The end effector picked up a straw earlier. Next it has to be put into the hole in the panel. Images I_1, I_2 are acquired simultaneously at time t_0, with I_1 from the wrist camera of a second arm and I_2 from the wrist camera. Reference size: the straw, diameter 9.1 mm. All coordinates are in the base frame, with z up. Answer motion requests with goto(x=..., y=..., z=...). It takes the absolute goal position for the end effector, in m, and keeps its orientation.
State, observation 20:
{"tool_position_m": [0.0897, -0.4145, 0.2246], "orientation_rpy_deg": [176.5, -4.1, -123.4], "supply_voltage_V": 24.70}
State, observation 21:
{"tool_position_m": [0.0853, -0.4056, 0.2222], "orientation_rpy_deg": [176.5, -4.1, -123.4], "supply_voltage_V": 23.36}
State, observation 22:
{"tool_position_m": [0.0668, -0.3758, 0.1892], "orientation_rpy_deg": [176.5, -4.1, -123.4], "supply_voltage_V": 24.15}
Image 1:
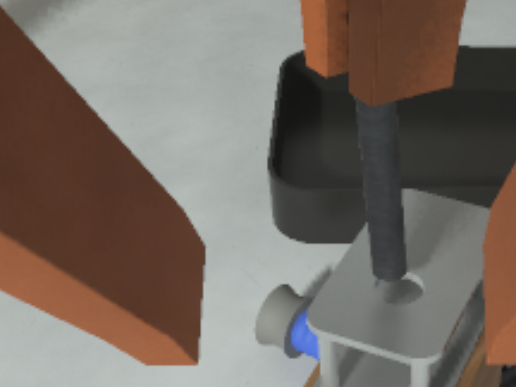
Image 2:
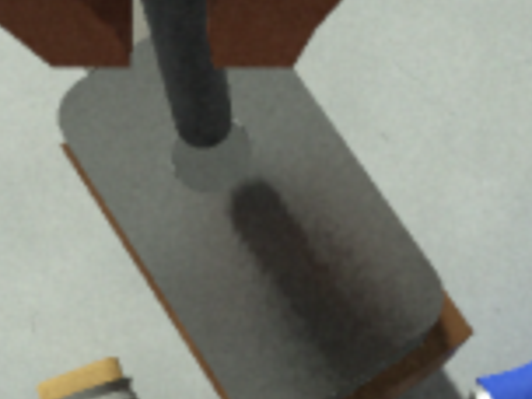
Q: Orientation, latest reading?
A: [176.5, -4.1, -123.4]
